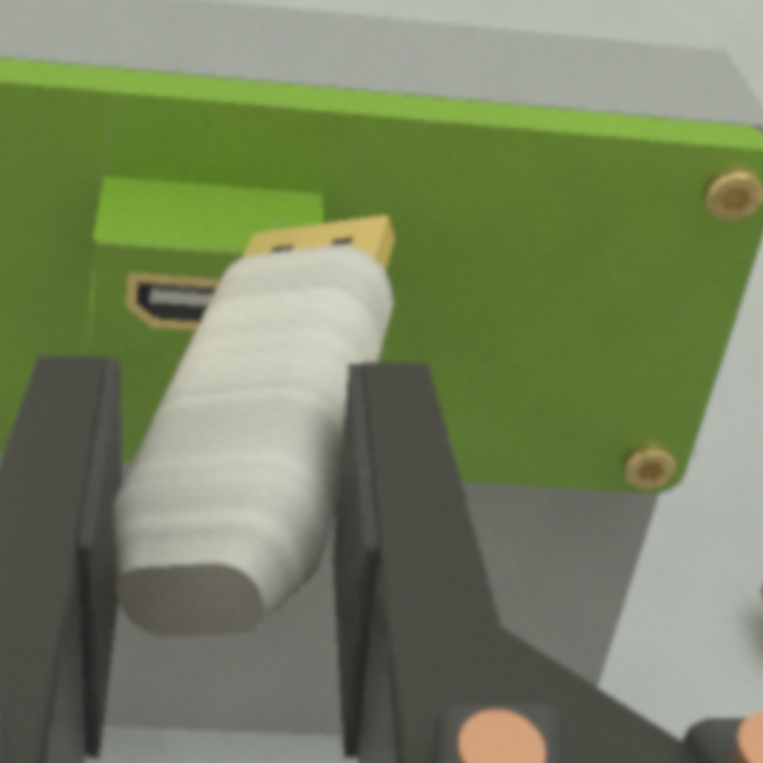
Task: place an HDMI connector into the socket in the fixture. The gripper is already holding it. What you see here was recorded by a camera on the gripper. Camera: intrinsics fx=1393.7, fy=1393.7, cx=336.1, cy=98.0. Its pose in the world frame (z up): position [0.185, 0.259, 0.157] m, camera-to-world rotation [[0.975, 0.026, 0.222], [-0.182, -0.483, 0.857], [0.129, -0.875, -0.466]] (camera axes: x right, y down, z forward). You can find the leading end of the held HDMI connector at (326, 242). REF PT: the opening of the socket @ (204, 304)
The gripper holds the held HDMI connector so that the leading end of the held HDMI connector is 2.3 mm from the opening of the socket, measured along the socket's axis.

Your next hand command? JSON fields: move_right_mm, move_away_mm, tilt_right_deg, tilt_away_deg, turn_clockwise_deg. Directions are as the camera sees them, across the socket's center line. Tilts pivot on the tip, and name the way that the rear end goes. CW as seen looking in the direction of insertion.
{"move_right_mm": -12.4, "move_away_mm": 9.1, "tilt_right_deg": 14, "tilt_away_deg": 2, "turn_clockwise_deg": 22}
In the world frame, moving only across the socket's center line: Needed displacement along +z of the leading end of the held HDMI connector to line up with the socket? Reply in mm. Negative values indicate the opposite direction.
-10.4
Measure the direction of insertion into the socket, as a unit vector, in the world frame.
[0.13, 0.99, 0.00]
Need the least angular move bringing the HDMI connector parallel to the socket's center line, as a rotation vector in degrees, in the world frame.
[1, 0, 14]
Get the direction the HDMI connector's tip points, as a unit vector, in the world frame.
[0.37, 0.93, -0.01]
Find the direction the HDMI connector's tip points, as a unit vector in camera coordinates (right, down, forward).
[0.19, -0.43, 0.88]
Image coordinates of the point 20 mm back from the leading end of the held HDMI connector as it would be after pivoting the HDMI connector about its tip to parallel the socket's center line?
(337, 372)
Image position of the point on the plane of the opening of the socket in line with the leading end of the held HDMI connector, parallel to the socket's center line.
(325, 229)
